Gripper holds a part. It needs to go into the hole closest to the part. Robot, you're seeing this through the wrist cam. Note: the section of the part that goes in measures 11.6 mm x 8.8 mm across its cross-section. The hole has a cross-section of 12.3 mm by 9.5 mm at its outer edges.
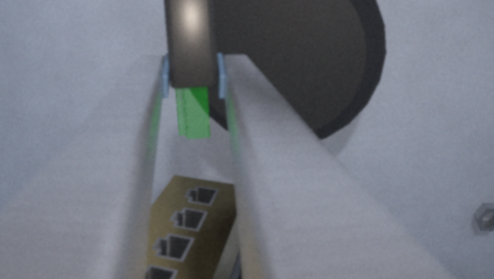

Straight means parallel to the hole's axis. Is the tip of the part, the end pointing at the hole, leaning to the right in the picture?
Yes
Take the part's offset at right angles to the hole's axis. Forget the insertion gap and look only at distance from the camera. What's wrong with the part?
Too close to the camera.
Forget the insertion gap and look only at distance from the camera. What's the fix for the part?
Move it away from the camera.
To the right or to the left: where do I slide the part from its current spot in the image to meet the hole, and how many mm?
To the left, 5.4 mm
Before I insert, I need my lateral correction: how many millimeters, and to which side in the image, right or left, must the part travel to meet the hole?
5.4 mm, left
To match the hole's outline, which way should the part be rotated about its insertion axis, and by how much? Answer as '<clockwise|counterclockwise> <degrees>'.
clockwise 15
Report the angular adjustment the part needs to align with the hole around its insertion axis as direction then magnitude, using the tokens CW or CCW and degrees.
CW 15
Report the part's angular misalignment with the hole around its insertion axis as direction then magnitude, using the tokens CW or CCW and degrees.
CCW 15
